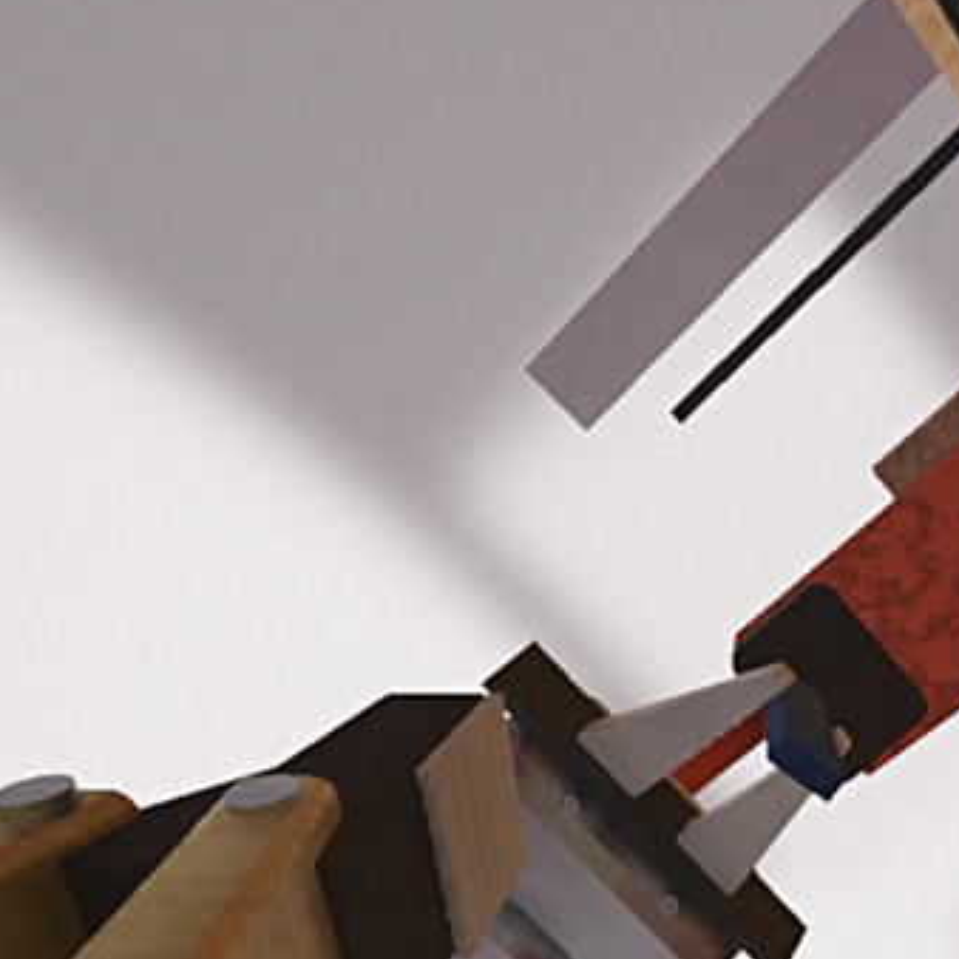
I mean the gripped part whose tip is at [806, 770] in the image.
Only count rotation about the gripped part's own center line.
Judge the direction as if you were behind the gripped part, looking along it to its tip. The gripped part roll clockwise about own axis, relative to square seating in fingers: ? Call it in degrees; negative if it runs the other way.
12
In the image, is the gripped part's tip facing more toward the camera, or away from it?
Toward
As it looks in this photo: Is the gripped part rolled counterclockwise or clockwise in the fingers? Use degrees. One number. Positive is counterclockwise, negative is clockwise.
12
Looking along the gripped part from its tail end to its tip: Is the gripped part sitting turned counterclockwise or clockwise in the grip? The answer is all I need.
Clockwise
